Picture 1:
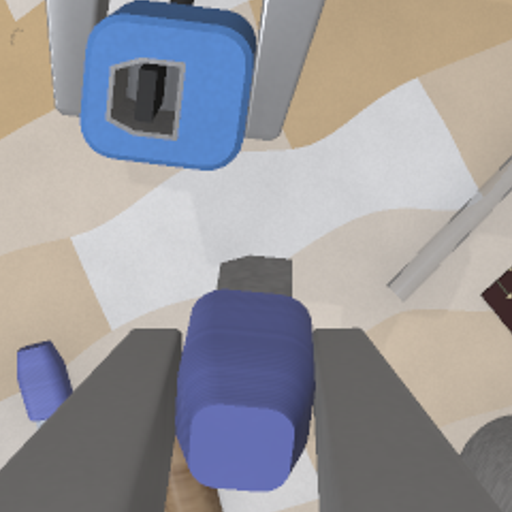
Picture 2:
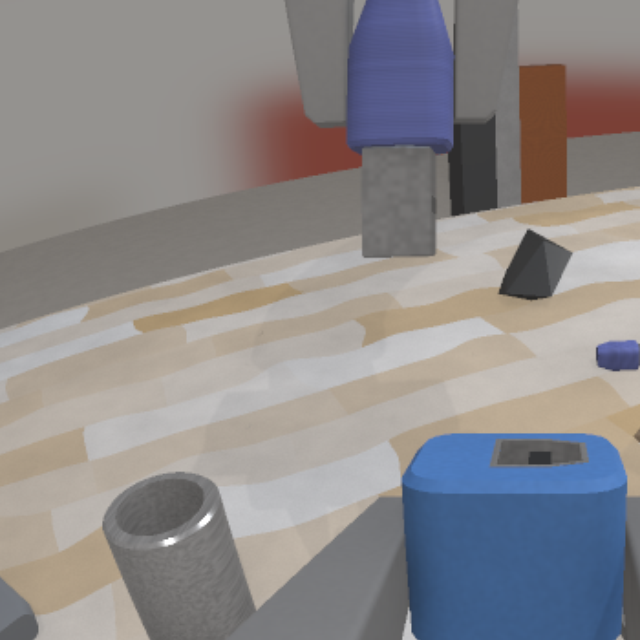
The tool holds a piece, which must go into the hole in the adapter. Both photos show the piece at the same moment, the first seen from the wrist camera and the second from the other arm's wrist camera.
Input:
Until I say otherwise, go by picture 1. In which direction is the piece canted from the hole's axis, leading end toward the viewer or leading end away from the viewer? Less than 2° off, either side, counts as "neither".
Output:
neither
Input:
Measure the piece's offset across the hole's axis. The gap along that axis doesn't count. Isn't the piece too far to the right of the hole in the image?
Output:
Yes
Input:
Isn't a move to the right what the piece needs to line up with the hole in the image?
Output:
No
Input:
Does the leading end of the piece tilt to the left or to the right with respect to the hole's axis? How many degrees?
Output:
0°
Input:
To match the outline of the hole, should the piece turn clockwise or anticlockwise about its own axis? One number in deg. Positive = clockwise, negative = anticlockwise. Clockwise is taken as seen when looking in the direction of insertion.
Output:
2
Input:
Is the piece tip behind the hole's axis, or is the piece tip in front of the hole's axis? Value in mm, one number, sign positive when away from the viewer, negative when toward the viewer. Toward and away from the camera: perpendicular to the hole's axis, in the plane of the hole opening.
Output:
12.2
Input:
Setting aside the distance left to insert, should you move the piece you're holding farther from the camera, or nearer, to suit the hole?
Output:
Nearer
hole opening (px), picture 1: x=144, y=97
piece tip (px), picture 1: x=253, y=289
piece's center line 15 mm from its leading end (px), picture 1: x=247, y=359
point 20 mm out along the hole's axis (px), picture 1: x=115, y=141
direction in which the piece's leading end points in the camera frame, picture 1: [0.01, -0.37, 0.93]
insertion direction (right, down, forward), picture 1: [0.00, -0.37, 0.93]
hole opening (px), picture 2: x=540, y=452
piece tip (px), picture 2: x=401, y=256
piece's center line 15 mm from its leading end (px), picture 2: x=401, y=123
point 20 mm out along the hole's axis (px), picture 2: x=539, y=239
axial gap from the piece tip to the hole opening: 18.4 mm
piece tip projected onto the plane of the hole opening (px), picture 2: x=405, y=417
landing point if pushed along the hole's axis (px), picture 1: x=257, y=228
